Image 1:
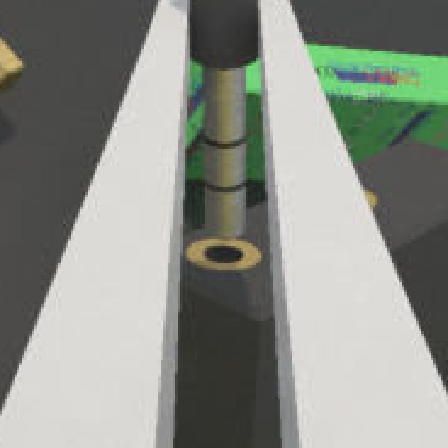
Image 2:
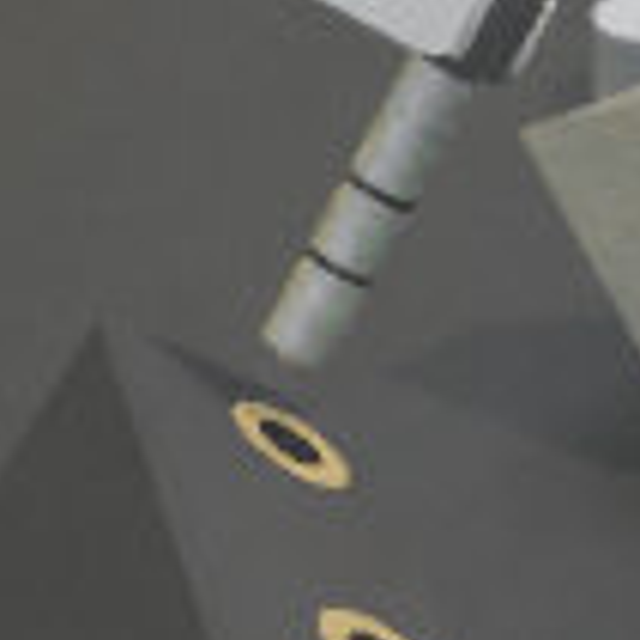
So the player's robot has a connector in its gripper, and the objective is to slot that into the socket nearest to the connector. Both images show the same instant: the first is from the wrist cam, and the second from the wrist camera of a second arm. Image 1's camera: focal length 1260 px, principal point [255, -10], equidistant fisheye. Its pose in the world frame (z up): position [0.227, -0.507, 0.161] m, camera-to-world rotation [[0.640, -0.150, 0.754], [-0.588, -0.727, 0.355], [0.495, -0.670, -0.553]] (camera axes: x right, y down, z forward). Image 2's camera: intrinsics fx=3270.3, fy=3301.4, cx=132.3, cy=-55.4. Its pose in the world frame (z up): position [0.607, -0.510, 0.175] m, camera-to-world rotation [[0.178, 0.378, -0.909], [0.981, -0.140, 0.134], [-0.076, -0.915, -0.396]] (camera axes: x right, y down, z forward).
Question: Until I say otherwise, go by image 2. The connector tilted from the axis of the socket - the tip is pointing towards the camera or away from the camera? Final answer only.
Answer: towards

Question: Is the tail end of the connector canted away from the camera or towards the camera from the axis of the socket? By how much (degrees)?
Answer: 5 degrees away

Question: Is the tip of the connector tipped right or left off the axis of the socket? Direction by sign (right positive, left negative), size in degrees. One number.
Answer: +5

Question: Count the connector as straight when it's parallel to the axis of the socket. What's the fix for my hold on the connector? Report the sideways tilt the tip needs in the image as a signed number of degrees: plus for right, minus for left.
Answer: -5°

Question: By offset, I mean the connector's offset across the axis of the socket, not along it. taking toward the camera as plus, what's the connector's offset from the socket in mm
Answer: -1.6 mm

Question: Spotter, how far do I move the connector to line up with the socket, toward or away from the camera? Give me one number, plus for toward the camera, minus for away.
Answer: +1.6 mm

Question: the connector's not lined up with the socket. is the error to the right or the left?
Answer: to the left

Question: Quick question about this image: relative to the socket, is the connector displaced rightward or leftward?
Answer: It's displaced leftward.
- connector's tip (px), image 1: [225, 233]
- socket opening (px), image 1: [223, 254]
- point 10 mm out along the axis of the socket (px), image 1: [226, 197]
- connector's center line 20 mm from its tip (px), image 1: [224, 117]
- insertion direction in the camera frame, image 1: [-0.06, 0.97, 0.24]
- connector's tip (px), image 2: [289, 359]
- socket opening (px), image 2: [290, 443]
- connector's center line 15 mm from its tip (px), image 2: [369, 209]
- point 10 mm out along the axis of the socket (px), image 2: [350, 351]
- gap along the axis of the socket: 5.8 mm
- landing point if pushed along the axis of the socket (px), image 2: [254, 411]
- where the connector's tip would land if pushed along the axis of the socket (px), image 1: [223, 266]
